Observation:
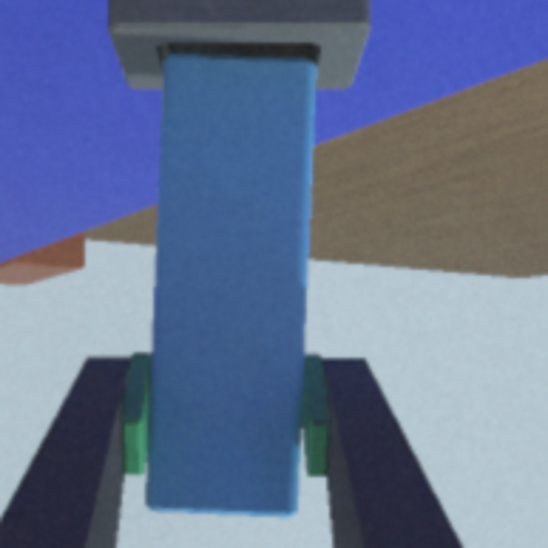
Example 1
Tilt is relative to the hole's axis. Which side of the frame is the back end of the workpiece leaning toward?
Left
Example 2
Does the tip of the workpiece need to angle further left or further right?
Further left
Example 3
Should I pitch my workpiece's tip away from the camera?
Yes.
